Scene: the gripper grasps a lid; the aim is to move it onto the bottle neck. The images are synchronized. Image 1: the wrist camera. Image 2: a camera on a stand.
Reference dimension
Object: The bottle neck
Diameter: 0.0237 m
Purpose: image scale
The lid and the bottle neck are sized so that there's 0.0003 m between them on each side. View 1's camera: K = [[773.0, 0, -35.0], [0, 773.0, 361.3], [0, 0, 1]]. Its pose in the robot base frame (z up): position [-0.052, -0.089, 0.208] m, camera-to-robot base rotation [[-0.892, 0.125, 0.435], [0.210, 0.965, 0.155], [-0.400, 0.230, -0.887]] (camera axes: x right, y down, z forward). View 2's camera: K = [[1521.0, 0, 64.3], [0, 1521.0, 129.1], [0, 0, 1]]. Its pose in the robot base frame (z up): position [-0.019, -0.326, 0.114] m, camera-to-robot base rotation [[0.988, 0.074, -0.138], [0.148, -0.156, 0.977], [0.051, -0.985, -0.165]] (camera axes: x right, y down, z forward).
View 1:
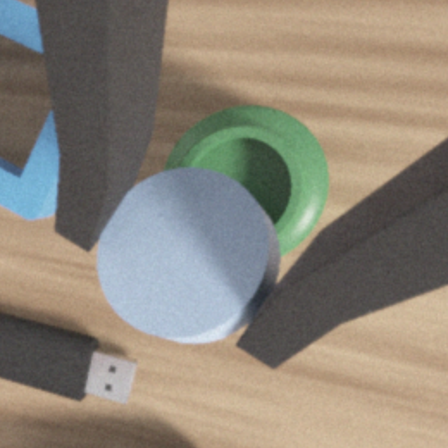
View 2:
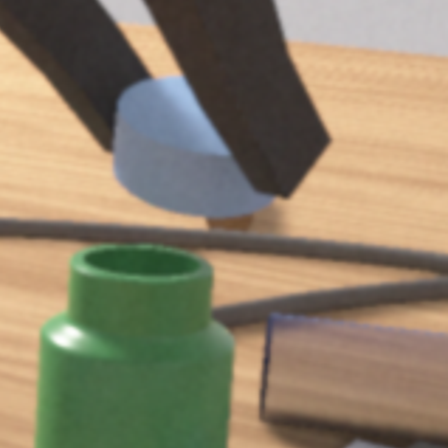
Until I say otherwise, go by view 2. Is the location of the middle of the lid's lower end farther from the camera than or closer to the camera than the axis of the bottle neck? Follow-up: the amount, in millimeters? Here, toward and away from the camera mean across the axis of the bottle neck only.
farther, 11 mm
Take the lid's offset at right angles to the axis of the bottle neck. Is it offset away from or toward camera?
Away
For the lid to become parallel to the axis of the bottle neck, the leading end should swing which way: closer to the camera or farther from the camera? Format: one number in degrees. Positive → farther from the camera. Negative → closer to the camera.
-17
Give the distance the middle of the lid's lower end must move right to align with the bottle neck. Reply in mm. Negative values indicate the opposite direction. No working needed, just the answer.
-8
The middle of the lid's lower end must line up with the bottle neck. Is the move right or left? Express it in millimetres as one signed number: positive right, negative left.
-8
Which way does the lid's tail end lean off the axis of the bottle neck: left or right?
right
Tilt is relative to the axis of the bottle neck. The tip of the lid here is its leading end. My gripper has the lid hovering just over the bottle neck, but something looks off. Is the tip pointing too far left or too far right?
Too far left.
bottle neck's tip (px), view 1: [235, 190]
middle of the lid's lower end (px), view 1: [196, 264]
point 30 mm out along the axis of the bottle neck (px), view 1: [217, 197]
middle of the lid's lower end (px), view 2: [196, 175]
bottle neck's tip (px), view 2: [141, 261]
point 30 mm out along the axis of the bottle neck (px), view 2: [153, 78]
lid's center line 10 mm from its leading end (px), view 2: [203, 122]
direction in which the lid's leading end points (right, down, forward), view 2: [-0.08, 0.89, 0.46]
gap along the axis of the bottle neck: 13 mm
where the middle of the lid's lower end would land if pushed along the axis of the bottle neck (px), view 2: [191, 249]
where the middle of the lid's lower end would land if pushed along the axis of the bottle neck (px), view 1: [205, 256]
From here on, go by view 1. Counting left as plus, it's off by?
5 mm
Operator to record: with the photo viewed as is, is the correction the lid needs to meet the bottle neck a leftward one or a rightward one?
Rightward
